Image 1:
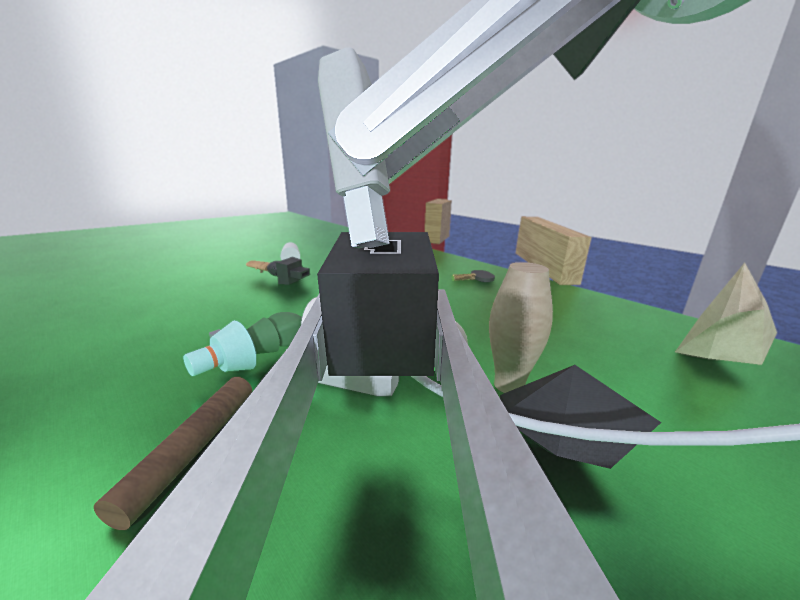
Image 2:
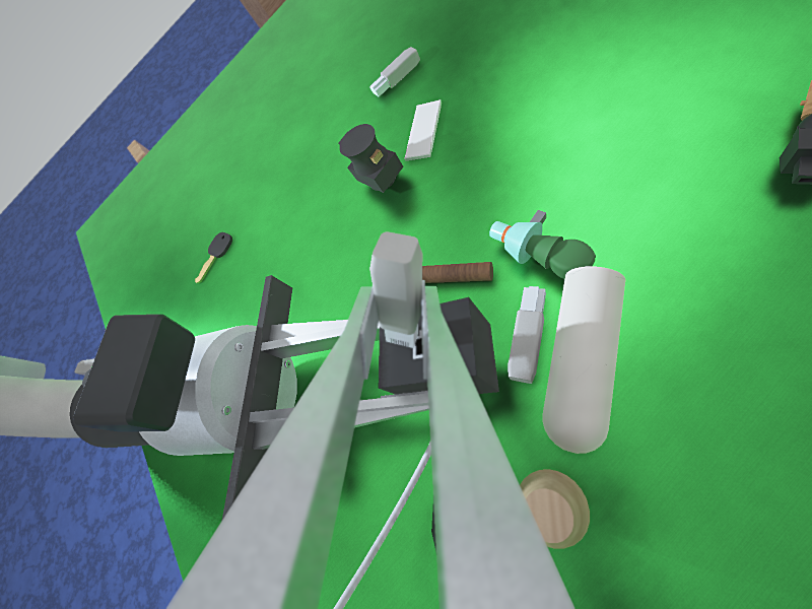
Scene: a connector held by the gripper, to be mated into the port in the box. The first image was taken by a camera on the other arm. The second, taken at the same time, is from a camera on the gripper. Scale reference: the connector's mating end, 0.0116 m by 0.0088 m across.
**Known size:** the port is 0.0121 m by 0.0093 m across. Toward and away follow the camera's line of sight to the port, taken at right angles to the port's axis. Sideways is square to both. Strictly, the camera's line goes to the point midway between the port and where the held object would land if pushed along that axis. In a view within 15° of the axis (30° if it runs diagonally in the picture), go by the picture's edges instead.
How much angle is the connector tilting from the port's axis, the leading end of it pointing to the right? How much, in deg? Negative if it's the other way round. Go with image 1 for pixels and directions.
8

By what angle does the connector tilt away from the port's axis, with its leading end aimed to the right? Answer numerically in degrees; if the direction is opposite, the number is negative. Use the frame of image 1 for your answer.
8

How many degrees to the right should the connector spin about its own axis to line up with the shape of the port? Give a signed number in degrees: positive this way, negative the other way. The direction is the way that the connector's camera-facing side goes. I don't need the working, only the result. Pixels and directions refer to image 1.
15

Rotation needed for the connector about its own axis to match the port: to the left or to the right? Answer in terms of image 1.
right

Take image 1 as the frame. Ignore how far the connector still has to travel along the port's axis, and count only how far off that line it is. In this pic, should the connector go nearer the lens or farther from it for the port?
Farther

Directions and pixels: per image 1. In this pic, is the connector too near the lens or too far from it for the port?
Too near

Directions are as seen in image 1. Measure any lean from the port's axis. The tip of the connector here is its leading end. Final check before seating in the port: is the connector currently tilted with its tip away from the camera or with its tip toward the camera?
It is tilted with its tip 26° toward the camera.

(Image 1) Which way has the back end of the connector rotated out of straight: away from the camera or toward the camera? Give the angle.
Away from the camera, 26°
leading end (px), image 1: (372, 244)
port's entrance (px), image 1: (386, 246)
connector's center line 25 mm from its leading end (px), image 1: (358, 159)
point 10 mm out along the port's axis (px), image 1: (385, 215)
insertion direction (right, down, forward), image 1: [0.00, 0.90, 0.44]
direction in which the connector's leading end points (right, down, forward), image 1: [0.16, 0.99, 0.00]
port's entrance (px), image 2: (429, 345)
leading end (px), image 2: (402, 338)
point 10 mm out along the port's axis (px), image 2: (418, 337)
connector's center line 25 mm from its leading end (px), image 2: (399, 302)
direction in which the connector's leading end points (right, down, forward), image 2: [0.03, 0.57, 0.82]
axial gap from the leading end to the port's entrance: 4 mm
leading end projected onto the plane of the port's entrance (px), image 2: (406, 340)
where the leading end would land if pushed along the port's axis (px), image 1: (373, 256)

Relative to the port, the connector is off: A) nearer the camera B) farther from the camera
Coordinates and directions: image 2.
B

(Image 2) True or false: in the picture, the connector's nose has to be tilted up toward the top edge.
True
